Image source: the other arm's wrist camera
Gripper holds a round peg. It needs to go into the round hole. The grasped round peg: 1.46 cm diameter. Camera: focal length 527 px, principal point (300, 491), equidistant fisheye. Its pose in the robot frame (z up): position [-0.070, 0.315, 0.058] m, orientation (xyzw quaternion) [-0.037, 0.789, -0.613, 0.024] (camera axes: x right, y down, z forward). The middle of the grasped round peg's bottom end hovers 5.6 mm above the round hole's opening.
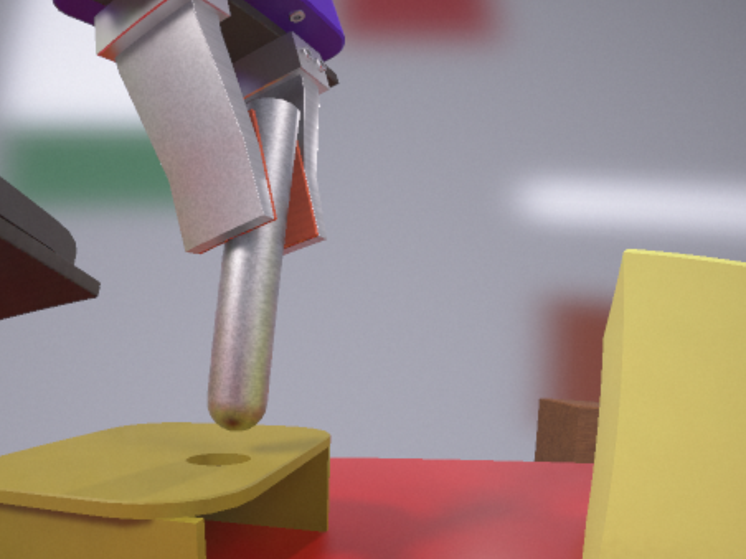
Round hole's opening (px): (218, 458)
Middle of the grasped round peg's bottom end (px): (234, 431)
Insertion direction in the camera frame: [-0.01, 0.97, 0.25]
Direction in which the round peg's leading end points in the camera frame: [-0.10, 0.98, 0.15]
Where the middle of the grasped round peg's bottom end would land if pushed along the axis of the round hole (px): (234, 453)
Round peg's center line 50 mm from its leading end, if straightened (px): (235, 223)
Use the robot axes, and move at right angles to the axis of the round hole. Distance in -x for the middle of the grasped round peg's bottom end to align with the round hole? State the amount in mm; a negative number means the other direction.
-2.4
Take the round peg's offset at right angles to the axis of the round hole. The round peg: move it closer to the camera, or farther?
Closer
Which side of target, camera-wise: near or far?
Far.
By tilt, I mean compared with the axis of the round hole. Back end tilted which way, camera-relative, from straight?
Away from the camera.
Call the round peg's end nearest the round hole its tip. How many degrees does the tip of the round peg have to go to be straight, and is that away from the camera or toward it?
4.8°, away from the camera
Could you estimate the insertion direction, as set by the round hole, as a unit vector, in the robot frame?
[0.00, 0.00, -1.00]
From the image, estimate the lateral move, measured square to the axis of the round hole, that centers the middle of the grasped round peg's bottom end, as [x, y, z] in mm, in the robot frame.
[2.4, 6.8, 0.0]
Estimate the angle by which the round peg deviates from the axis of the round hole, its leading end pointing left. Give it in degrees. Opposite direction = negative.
5.9
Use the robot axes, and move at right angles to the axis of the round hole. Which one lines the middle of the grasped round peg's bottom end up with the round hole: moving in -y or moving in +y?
+y
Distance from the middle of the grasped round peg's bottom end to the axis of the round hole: 7.2 mm
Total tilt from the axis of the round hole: 7.6 degrees
